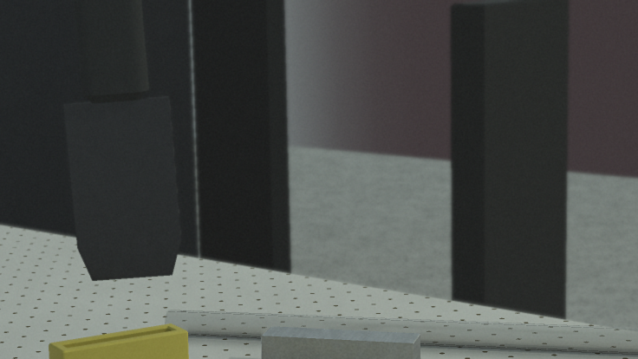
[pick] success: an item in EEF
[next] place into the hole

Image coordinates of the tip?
(132, 277)
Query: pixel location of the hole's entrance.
(118, 336)
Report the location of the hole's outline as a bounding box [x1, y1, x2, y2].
[61, 326, 174, 347]
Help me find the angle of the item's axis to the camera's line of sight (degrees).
77°
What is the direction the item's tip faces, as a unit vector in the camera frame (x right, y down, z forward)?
[0.07, 0.98, 0.20]
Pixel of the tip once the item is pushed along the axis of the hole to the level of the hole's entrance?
(134, 324)
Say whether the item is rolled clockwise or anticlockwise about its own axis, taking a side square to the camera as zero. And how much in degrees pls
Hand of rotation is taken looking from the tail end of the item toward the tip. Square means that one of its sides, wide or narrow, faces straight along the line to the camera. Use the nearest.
clockwise, 5°
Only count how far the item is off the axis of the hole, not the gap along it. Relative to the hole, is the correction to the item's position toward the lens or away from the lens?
Toward the lens
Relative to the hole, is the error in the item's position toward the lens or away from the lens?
Away from the lens
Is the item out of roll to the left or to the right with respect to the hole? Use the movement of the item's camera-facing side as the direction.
left
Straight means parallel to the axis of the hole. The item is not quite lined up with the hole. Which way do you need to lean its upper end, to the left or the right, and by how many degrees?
To the right, 3°
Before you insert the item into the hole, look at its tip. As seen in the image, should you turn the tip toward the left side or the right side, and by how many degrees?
The left side, 3 degrees
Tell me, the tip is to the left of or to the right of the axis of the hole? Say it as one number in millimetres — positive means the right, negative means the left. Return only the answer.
3.7
